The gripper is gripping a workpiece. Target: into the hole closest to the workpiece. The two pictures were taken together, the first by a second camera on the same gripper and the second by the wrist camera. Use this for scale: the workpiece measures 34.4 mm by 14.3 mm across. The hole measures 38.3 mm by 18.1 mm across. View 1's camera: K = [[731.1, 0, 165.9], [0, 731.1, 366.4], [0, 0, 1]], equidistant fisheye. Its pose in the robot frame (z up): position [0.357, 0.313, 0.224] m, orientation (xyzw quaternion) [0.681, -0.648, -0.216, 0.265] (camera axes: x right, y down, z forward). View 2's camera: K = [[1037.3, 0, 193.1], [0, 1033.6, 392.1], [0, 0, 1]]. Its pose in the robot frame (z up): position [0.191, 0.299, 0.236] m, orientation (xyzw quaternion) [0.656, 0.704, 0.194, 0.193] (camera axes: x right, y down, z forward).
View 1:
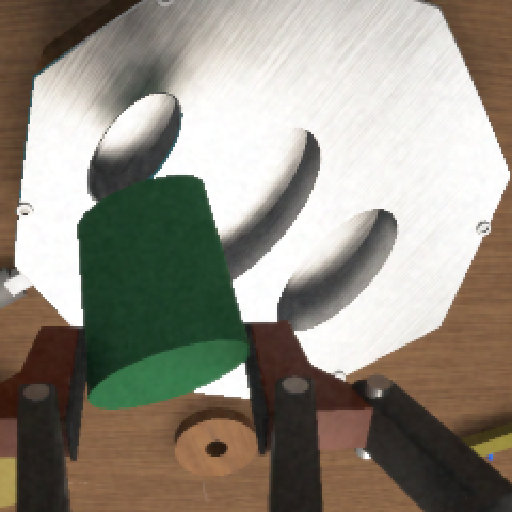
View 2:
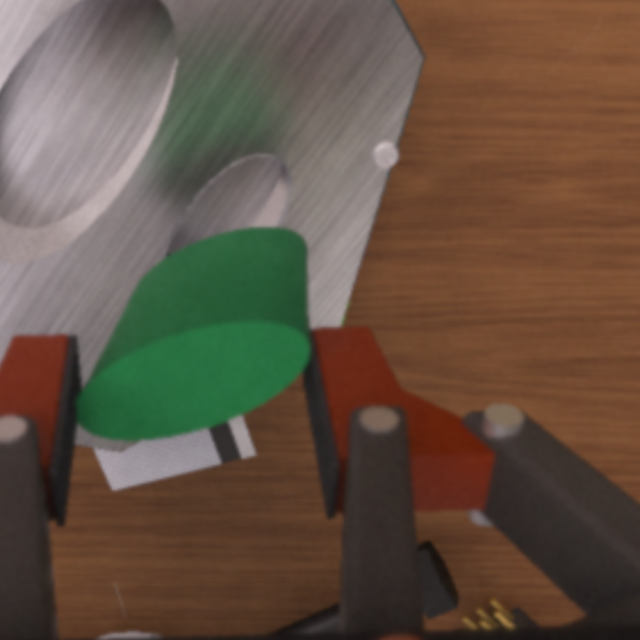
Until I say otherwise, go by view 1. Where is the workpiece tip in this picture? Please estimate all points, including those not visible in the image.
[139, 206]

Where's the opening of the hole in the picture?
[133, 150]

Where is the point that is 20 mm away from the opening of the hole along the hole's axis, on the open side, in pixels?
[134, 180]

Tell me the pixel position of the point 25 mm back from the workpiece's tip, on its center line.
[150, 272]

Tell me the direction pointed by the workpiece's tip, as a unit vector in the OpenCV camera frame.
[-0.13, -0.75, 0.64]

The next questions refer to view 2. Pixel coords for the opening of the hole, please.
[224, 233]

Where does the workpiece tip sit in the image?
[218, 273]

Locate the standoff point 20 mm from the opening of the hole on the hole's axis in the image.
[224, 274]

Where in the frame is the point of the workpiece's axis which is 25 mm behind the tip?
[207, 314]

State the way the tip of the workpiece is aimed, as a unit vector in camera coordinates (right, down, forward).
[0.09, -0.38, 0.92]

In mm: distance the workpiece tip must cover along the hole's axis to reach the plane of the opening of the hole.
27.6 mm

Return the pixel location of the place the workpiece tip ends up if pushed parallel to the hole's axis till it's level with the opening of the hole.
[218, 217]

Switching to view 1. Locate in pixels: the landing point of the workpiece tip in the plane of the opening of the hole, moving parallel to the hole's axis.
[138, 162]

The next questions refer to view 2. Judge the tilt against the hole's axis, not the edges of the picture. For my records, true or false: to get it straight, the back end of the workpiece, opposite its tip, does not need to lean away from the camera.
False

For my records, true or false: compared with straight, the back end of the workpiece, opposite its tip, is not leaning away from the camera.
True

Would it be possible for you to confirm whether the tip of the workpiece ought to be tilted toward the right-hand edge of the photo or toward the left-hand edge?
It ought to be tilted toward the left-hand edge.

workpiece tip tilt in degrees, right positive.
4

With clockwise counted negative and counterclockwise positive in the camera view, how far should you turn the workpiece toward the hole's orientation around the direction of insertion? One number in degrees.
+34°

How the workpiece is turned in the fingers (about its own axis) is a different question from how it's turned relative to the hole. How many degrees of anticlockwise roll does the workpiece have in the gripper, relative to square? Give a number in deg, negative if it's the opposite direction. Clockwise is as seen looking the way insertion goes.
+20

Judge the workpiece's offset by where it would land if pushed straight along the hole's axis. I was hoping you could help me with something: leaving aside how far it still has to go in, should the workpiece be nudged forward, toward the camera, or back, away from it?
back

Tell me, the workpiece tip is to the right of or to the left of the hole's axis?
Left
